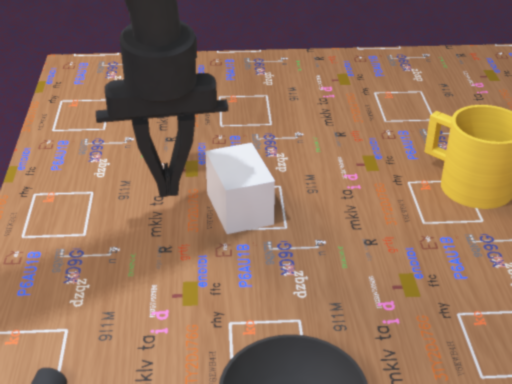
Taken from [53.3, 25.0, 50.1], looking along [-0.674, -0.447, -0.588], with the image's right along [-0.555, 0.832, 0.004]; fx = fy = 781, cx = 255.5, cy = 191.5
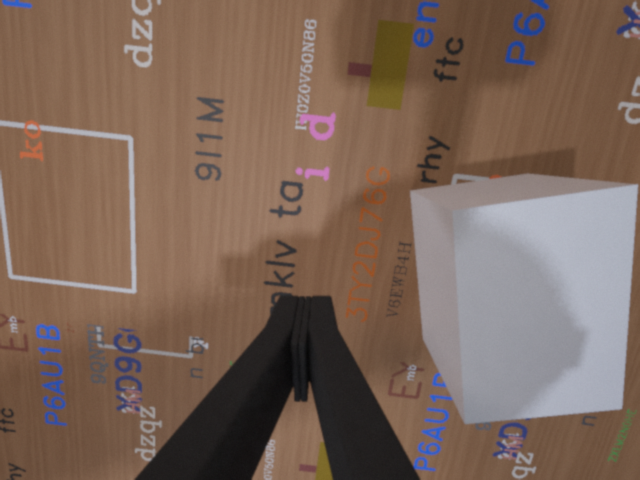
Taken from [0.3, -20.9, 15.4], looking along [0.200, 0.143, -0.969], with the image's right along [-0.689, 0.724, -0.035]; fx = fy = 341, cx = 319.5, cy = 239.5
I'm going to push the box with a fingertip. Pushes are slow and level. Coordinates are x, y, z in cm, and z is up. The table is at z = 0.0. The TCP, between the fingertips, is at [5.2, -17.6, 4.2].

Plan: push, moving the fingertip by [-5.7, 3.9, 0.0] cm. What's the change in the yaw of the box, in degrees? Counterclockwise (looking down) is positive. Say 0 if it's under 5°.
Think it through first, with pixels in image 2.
The push goes from [306, 321] to [501, 288].
In image 2, it goes mostly right.
The center of mass is at [500, 283]. Projected to the push's height, it's at [519, 298].
The push's line passes above the center of mass.
Pushing right, above the center of mass, turns it clockwise.
Answer: -7
